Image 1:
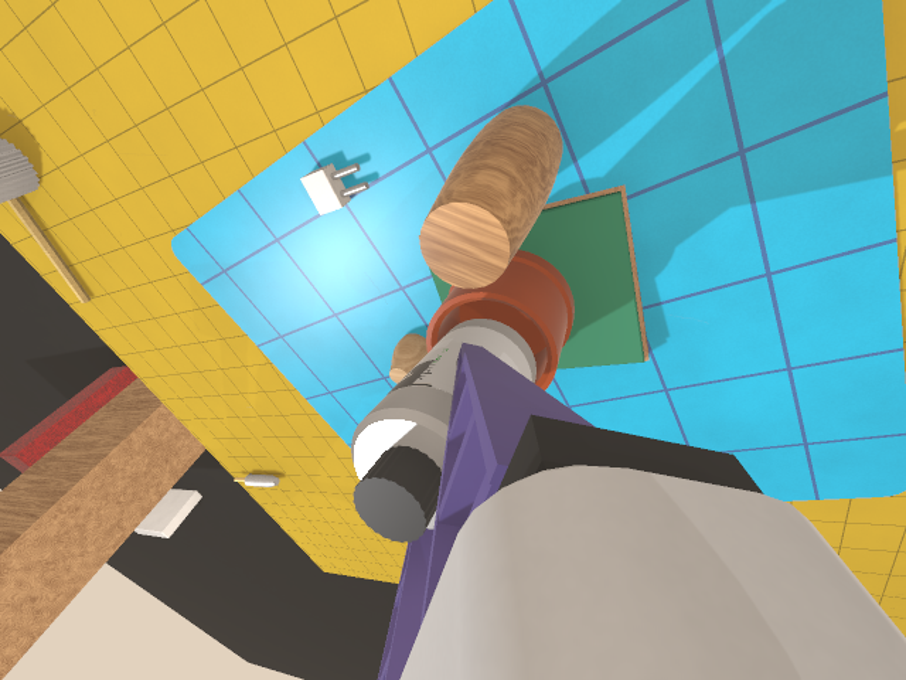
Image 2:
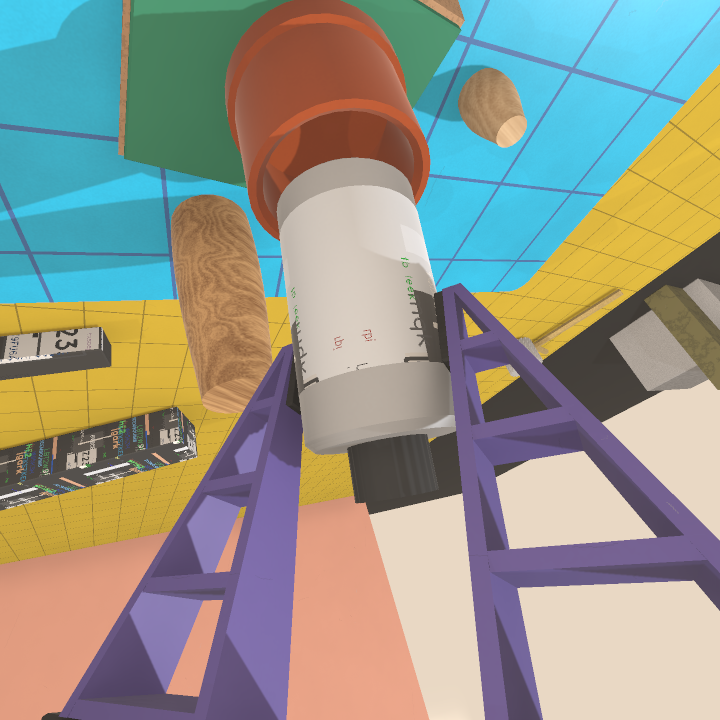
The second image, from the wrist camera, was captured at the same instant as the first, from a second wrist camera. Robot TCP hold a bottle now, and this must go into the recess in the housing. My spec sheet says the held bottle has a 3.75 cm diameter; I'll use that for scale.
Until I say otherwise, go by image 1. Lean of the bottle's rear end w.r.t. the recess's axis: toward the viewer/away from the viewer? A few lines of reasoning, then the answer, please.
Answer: Leading end at [487, 363]
50 mm back along its center line: [435, 440]
If it were straight, that would be at [442, 460]
The difference has a component of 13.5 px toward the viewer
At about 2.31 px/mm, that's 13.5 / 2.31 = 5.8 mm
Its rear end leans asin(5.8 / 50) = 7° that way, so its leading end points away from the viewer
=> toward
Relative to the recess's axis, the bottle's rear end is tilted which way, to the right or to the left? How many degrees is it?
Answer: 5 degrees left
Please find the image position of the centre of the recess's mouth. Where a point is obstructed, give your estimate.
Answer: [488, 353]
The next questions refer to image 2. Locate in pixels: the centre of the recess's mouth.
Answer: [342, 190]
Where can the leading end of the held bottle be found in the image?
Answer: [344, 204]
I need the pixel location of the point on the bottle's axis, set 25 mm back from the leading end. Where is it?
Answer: [358, 284]
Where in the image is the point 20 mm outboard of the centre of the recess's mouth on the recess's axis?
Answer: [358, 244]
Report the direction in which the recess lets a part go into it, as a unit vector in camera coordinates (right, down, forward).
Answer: [-0.24, -0.89, 0.39]
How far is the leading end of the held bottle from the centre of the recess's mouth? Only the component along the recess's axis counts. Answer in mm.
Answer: 6.3 mm
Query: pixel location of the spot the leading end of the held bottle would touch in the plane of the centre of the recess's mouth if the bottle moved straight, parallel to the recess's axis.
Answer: [339, 188]
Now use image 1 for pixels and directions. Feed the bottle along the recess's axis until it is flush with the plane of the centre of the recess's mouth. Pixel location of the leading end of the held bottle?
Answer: [491, 354]
